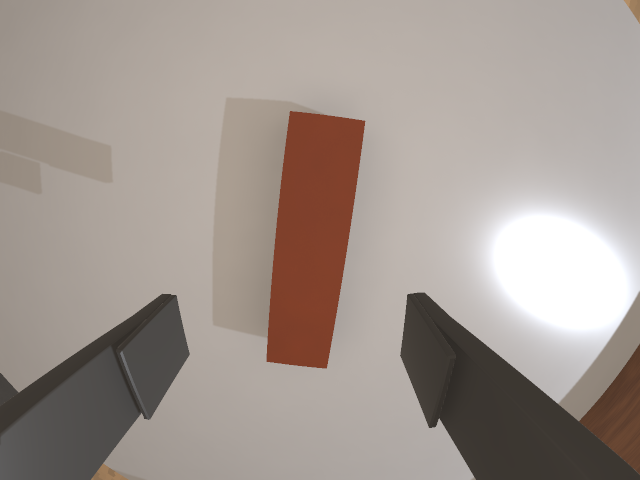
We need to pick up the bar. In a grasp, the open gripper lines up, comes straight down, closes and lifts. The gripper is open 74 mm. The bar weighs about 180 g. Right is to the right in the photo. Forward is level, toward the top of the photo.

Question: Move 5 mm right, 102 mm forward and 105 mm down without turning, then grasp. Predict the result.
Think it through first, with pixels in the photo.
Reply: Open fingertips: (253, 90) and (370, 87)
Their height above the table: 9 mm
Way in: clear.
Between the pads: nothing. They close 8 mm to the side of it.
Answer: The fingers miss it, and close on air.

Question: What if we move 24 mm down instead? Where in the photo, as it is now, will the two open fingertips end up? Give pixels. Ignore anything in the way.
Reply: (206, 297) and (388, 296)

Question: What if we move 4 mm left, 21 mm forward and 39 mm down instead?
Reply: (203, 238) and (373, 235)

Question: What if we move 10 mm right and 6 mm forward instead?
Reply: (206, 311) and (433, 307)

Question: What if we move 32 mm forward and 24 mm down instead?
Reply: (197, 219) and (393, 215)
